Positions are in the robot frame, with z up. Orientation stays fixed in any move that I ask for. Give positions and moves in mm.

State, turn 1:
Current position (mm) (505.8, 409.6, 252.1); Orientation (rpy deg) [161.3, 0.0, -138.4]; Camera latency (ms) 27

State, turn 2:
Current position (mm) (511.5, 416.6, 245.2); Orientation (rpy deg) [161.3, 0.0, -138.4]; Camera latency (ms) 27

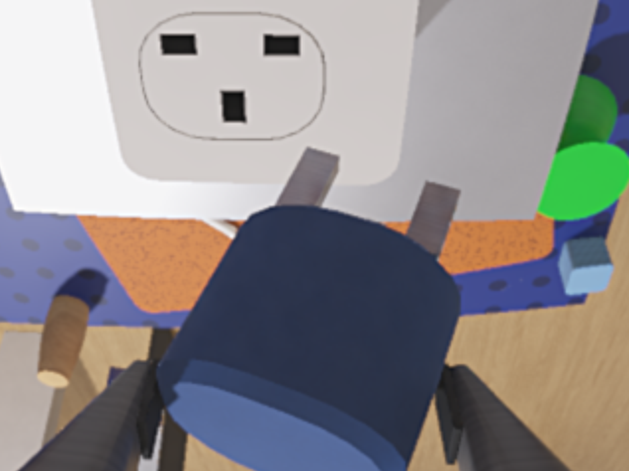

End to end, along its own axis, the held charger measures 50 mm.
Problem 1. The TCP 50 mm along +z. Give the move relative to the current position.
(0.0, 0.0, 50.0)
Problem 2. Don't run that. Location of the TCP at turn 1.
(505.8, 409.6, 252.1)
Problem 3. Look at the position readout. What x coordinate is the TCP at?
511.5 mm
